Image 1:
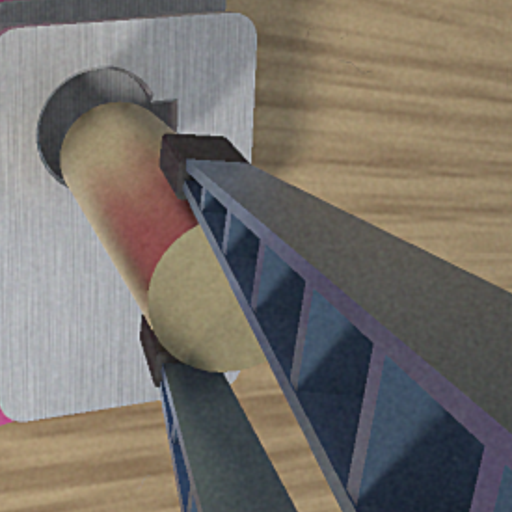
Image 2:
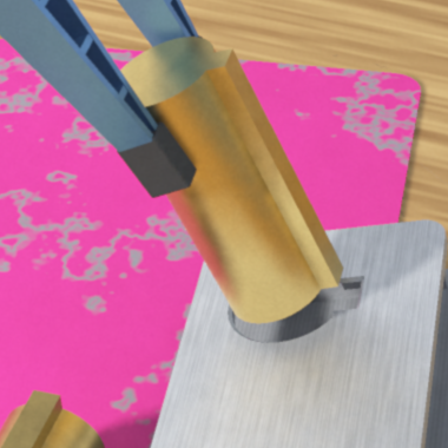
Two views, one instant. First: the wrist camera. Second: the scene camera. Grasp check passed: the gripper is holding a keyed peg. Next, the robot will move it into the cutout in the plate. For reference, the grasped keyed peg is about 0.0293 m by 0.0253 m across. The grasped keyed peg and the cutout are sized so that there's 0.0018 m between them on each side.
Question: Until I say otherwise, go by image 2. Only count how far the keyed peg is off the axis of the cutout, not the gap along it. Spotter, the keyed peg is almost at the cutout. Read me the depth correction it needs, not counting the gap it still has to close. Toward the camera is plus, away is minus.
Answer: -3.9 mm

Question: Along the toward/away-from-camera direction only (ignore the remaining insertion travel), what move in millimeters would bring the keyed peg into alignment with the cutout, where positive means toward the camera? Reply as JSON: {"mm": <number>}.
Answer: {"mm": -3.9}

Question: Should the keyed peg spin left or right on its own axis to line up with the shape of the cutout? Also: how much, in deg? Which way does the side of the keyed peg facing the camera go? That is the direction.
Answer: Right, 5°

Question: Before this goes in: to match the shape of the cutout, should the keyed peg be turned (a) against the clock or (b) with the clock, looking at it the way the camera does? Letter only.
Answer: a

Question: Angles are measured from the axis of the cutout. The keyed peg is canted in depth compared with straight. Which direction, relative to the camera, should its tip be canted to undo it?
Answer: Away from the camera
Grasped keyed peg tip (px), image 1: [115, 156]
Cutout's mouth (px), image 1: [99, 130]
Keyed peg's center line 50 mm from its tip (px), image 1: [194, 250]
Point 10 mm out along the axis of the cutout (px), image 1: [116, 142]
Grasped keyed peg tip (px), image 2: [278, 286]
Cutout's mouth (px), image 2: [286, 299]
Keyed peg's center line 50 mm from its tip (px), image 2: [192, 127]
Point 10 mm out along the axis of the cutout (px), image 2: [276, 269]
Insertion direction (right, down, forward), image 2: [0.22, 0.74, 0.64]
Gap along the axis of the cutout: 7.9 mm
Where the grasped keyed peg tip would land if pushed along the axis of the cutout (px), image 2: [287, 309]
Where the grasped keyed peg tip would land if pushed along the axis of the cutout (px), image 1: [102, 146]

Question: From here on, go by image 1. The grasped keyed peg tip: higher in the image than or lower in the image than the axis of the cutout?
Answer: Lower

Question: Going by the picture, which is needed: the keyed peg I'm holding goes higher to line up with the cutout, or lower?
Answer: higher
